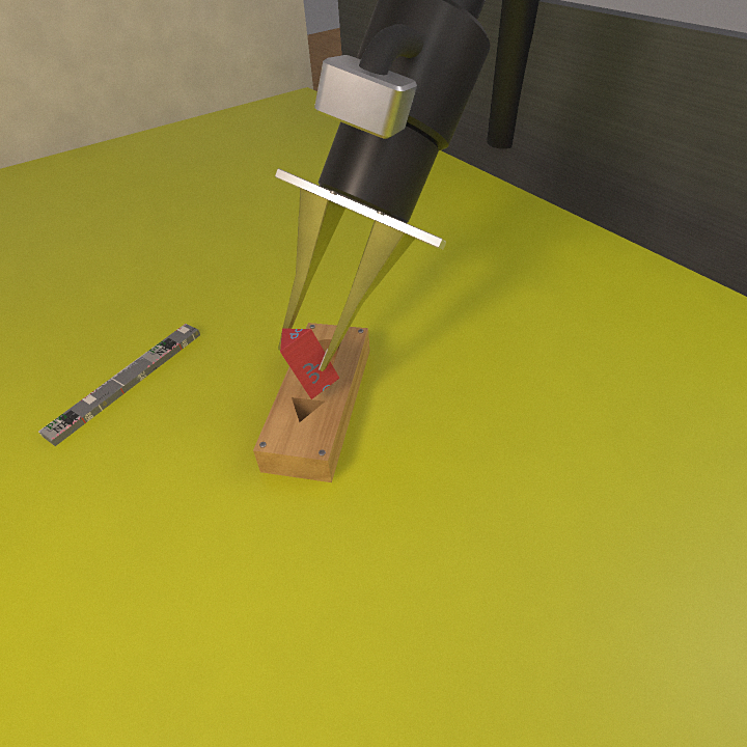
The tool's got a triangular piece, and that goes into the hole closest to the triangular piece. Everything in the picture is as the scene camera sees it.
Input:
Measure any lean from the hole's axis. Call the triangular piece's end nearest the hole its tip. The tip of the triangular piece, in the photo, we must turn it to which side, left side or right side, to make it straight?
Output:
left
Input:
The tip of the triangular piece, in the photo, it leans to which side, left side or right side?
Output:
right
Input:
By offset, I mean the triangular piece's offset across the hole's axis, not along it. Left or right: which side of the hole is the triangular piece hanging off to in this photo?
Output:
right
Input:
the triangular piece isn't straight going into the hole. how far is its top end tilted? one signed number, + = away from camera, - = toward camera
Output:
+6°
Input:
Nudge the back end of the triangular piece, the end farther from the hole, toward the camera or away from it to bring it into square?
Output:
Toward the camera
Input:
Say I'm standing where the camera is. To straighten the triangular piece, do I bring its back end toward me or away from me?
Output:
Toward
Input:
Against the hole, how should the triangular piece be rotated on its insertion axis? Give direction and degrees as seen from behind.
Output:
Anticlockwise 14°
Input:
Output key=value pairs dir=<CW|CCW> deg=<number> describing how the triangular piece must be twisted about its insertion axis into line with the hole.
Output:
dir=CCW deg=14
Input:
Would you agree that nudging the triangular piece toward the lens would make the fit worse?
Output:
No
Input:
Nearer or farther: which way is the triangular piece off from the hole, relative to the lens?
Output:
Farther
